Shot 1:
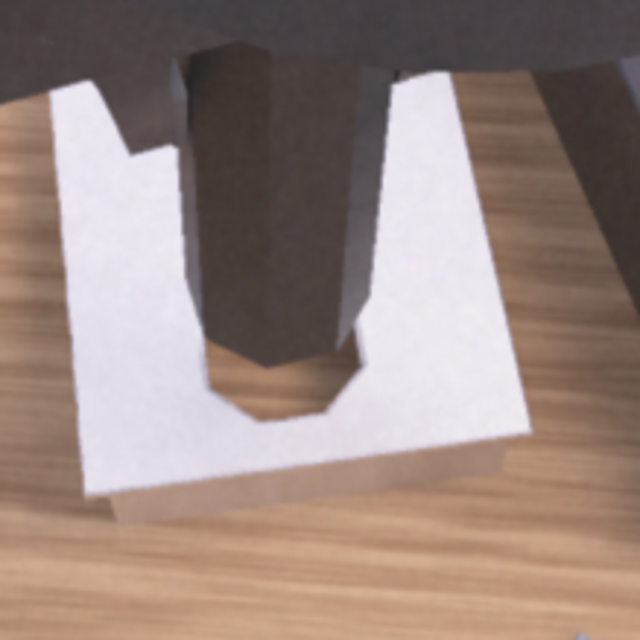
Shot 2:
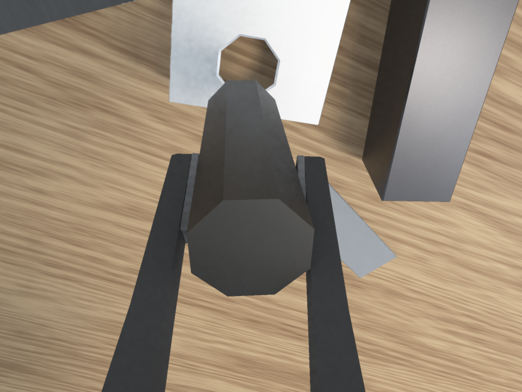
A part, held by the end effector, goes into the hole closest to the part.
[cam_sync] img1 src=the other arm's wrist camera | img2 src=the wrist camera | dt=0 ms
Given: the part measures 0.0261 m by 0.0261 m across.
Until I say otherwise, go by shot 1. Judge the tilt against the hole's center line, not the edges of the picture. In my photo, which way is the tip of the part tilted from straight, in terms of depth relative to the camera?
Toward the camera
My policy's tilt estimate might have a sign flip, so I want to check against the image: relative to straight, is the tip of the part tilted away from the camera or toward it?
The tip is tilted toward the camera.
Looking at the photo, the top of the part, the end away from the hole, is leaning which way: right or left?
right
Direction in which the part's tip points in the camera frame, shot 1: [-0.02, 0.52, 0.85]
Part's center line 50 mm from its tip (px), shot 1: [281, 82]
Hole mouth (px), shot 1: [281, 346]
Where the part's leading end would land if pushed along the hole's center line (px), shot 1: [286, 391]
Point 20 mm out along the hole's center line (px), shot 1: [275, 288]
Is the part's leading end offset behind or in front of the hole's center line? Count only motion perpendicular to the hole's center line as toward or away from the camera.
In front
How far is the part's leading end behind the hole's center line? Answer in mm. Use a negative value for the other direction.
-9
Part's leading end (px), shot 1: [277, 288]
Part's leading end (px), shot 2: [242, 113]
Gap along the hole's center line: 35 mm
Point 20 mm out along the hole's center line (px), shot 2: [246, 80]
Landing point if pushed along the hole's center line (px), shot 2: [244, 86]
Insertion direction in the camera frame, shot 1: [0.03, 0.50, 0.87]
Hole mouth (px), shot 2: [248, 68]
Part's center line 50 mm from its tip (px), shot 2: [246, 173]
